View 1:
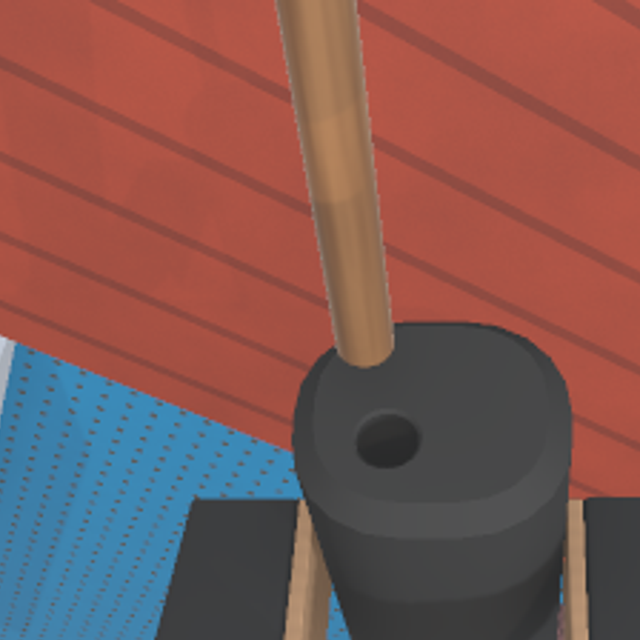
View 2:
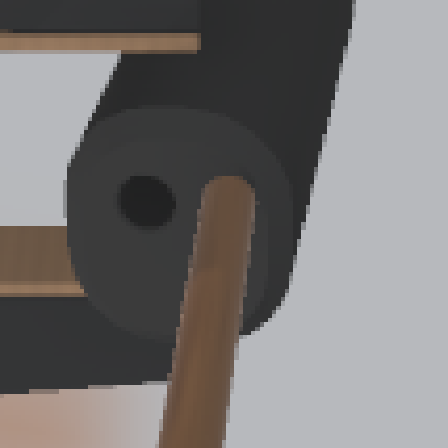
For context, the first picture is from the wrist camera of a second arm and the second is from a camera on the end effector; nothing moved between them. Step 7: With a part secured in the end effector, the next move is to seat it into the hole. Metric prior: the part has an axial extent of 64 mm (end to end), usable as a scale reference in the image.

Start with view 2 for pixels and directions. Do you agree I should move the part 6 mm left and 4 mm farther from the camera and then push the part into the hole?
Not yet. Swing the part's back end 4° left, pivoting on its tip. Then make that move, and slide it straight in.
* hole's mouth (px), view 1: x=387, y=438
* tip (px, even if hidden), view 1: x=365, y=348
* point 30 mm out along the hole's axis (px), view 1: x=326, y=108
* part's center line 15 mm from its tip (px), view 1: x=342, y=187
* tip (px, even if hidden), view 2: x=229, y=197
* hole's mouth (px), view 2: x=146, y=203
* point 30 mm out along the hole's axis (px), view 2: x=69, y=404
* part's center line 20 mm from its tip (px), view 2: x=208, y=331
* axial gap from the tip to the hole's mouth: 1 mm
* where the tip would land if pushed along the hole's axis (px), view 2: x=232, y=190
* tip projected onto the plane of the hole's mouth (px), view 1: x=367, y=358
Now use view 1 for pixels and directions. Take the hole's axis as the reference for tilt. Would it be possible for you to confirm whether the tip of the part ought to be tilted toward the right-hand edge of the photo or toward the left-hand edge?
It ought to be tilted toward the right-hand edge.
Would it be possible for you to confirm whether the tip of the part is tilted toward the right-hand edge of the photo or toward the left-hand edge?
It is tilted toward the left-hand edge.
